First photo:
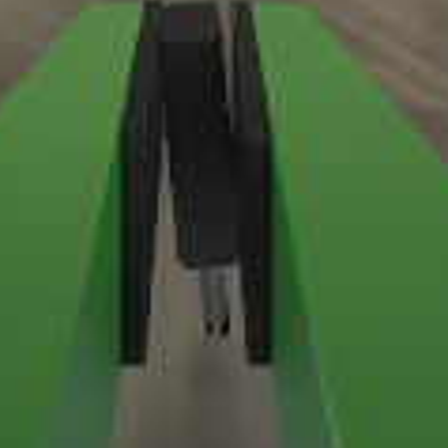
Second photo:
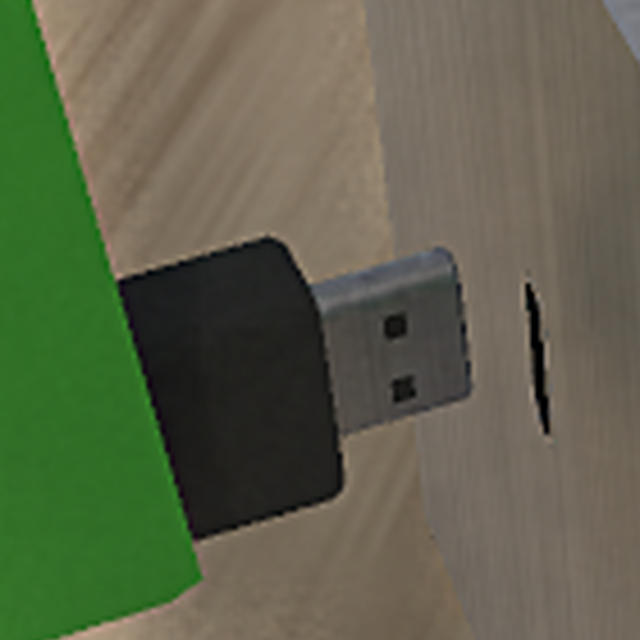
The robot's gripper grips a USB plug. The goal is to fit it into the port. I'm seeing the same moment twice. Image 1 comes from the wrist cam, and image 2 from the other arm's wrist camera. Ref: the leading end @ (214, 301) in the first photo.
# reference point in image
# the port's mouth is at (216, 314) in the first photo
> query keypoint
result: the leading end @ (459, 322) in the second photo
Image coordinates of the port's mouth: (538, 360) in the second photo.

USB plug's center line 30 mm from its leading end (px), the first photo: (189, 23)
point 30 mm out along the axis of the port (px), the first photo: (217, 44)
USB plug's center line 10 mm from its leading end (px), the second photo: (250, 384)
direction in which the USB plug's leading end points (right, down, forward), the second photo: [0.95, -0.28, 0.17]
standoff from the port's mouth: 3.6 mm
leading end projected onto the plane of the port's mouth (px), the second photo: (535, 304)
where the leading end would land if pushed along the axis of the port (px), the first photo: (214, 334)
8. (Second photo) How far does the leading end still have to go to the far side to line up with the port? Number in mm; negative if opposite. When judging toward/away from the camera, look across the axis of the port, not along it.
2.4
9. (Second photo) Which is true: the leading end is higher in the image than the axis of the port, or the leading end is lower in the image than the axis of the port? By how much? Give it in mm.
higher, 2.6 mm
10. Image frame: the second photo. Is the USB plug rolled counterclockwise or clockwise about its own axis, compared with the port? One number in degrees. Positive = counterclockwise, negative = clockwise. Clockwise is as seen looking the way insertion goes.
0
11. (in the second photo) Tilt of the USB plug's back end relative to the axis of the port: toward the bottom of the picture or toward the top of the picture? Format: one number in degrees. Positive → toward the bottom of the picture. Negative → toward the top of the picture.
4
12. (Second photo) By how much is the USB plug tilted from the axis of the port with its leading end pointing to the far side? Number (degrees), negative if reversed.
4
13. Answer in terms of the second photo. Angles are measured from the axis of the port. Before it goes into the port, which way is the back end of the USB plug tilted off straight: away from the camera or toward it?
The back end is tilted 4° toward the camera.
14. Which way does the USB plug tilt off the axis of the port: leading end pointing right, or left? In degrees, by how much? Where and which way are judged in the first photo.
right, 5°
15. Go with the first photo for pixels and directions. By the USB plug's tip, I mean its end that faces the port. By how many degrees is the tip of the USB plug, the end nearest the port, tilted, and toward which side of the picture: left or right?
5° to the right
